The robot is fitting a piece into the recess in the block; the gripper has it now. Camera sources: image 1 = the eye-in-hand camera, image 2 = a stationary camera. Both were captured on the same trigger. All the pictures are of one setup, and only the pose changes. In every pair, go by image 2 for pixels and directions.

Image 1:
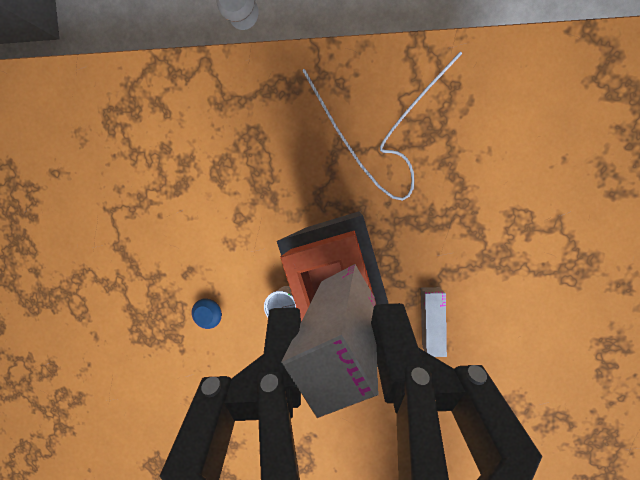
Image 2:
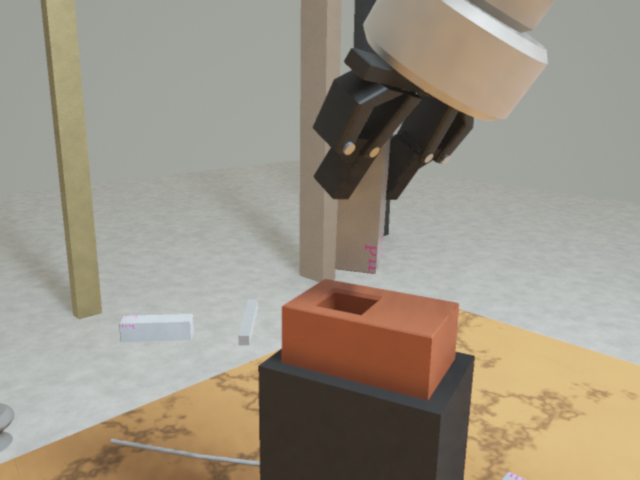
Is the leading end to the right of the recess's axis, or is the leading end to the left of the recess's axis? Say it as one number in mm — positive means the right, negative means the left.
4.9

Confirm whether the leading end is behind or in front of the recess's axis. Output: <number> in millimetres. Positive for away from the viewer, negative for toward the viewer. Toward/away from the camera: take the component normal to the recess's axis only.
11.7

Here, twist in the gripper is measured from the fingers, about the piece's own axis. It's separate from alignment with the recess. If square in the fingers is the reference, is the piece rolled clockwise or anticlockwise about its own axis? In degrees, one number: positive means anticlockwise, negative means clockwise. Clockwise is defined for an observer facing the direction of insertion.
29

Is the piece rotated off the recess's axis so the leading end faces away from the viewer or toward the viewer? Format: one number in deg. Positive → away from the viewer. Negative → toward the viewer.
5
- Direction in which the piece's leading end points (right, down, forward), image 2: [-0.03, 0.94, 0.35]

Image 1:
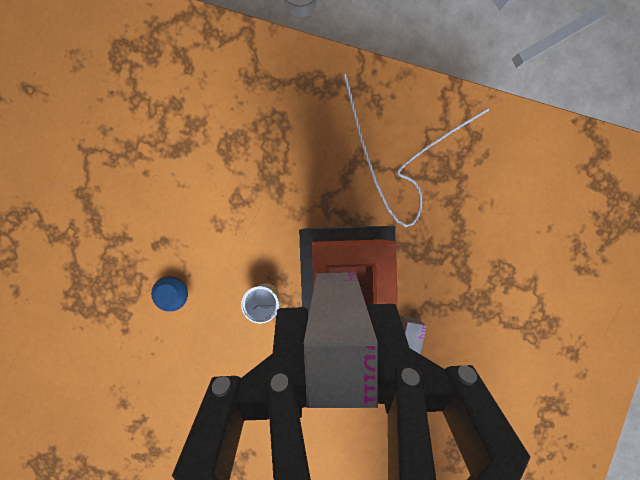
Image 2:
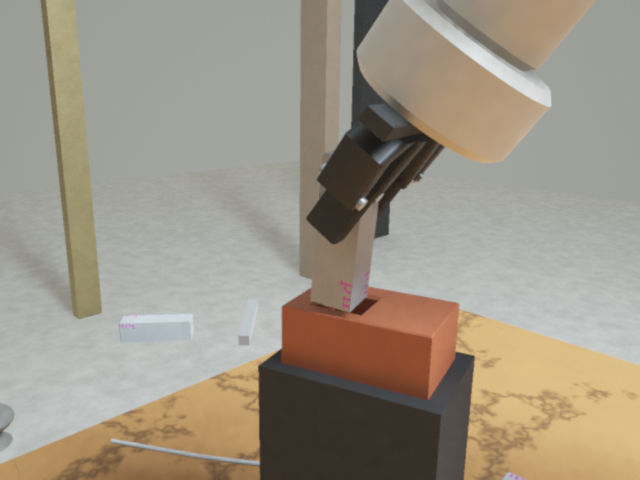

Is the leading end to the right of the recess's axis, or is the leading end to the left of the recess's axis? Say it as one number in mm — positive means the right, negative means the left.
-3.4

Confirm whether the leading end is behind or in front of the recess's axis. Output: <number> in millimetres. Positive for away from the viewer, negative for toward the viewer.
-6.9

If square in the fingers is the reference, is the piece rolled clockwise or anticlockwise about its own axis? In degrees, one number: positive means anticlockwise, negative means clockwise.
0

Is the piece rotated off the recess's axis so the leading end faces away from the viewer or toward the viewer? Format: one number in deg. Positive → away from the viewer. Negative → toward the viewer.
6
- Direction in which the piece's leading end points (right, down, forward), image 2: [-0.08, 0.93, 0.36]

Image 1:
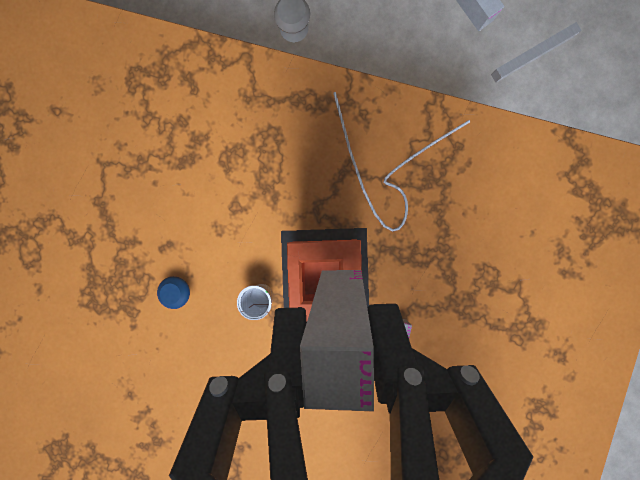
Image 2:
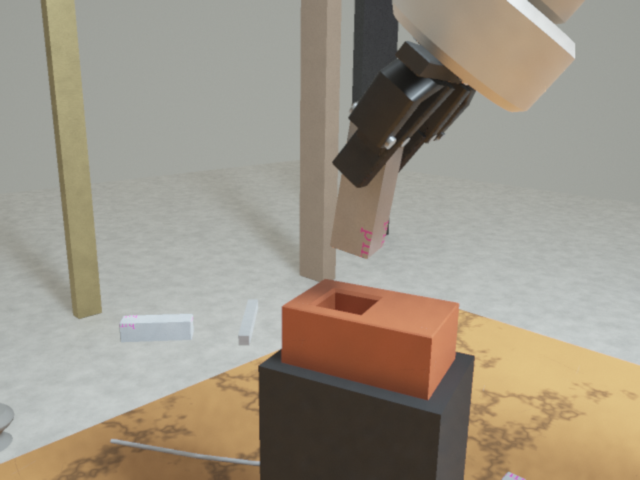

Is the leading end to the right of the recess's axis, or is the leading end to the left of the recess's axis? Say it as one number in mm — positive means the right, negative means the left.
3.7

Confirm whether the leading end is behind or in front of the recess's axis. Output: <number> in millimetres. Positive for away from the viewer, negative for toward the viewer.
9.5

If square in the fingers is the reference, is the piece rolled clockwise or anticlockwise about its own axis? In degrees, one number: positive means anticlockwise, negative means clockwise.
1

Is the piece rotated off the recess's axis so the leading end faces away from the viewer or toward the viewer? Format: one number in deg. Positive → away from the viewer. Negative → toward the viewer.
9
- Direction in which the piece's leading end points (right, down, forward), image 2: [-0.14, 0.90, 0.41]

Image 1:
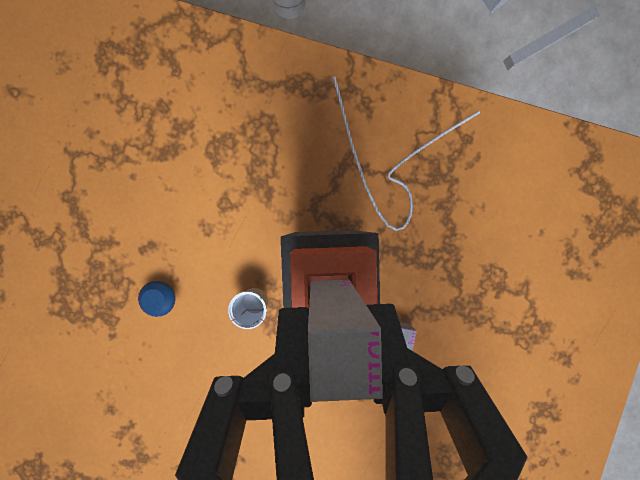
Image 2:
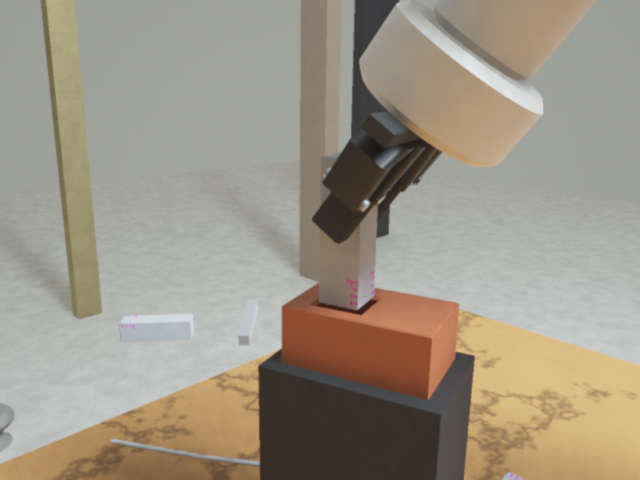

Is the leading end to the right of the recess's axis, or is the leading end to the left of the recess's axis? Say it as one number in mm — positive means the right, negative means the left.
0.0

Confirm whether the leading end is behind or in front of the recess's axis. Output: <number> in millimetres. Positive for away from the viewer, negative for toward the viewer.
0.0

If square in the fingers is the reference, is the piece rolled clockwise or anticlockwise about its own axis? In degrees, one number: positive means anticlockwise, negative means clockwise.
0

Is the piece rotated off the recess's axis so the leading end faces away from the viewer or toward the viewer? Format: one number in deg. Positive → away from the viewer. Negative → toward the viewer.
0
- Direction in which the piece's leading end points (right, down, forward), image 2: [-0.01, 0.96, 0.26]

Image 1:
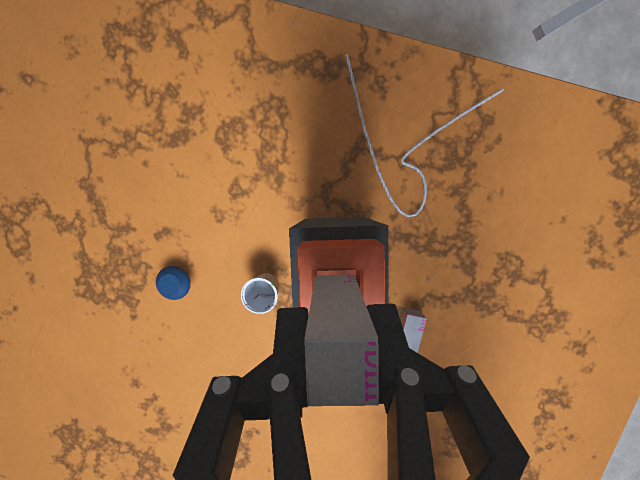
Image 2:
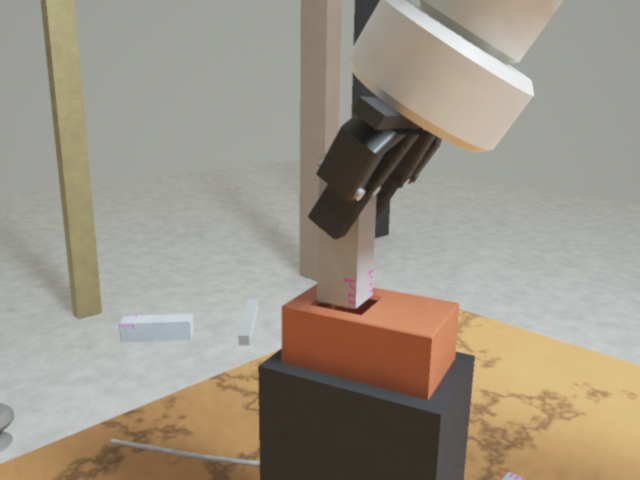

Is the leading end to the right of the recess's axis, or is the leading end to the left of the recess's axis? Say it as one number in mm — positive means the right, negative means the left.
-0.8

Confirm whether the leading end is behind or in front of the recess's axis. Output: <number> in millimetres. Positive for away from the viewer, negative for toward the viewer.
-1.0

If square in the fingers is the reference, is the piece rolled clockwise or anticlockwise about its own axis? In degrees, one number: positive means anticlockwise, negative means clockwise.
0

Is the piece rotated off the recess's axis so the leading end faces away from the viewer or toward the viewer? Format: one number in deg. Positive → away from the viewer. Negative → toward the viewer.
0
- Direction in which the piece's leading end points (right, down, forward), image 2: [-0.02, 0.97, 0.26]

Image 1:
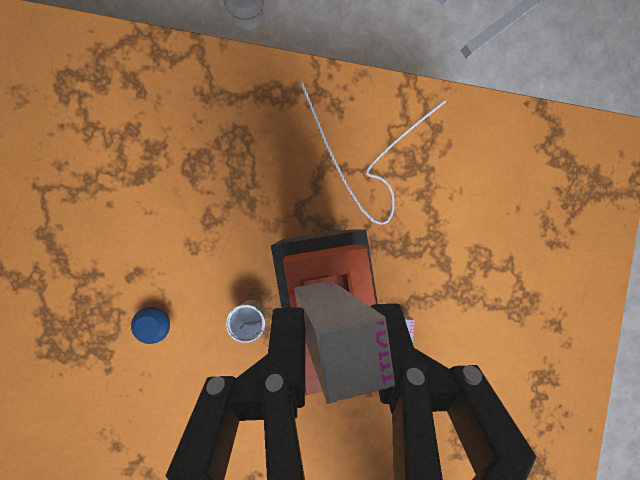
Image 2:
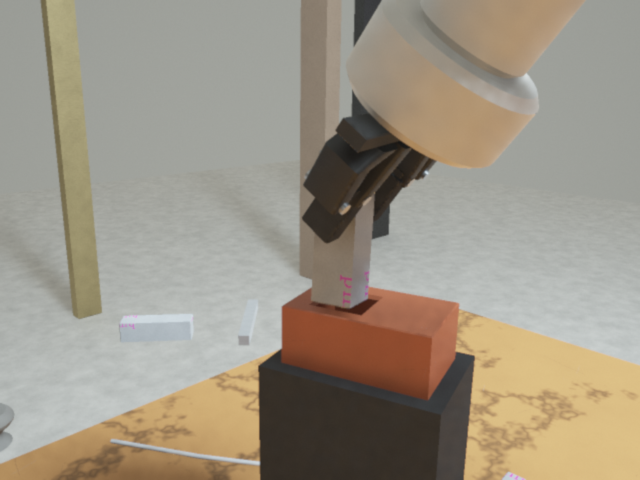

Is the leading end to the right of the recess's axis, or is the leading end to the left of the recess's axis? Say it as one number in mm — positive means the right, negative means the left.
-3.1

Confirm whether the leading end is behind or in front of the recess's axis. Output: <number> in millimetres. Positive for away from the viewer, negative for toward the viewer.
-5.7

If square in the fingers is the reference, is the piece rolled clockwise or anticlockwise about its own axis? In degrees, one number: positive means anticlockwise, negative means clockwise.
7

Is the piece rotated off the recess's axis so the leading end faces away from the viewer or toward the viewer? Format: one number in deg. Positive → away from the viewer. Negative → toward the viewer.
-6
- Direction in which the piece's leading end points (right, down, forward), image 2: [-0.05, 0.99, 0.16]
